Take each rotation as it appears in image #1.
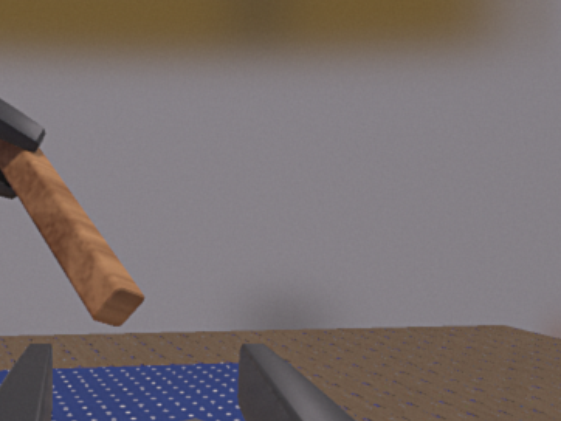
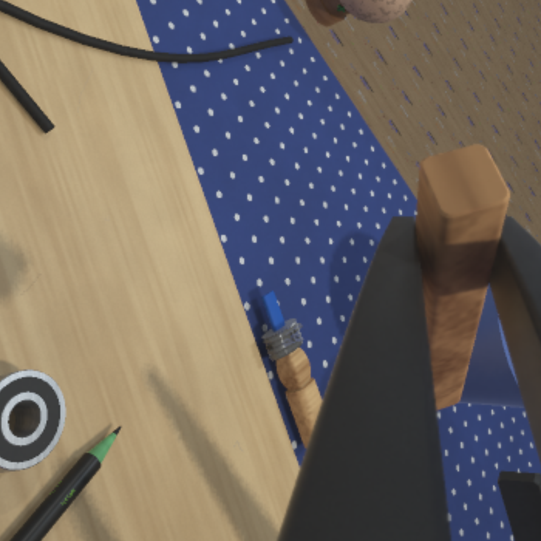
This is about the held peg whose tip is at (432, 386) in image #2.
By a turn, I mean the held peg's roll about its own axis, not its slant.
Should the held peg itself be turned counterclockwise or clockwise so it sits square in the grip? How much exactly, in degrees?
18° counterclockwise
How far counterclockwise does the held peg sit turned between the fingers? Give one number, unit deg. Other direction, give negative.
-18
